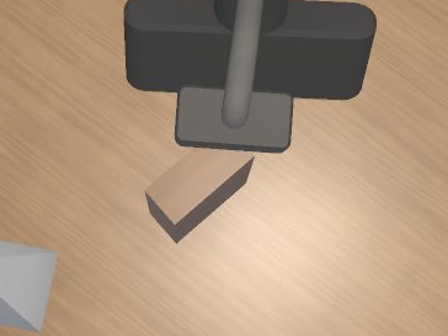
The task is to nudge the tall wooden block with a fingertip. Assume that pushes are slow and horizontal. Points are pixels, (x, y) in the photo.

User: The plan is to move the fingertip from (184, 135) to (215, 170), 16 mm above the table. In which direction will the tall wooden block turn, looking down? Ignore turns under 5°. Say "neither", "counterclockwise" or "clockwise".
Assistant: clockwise
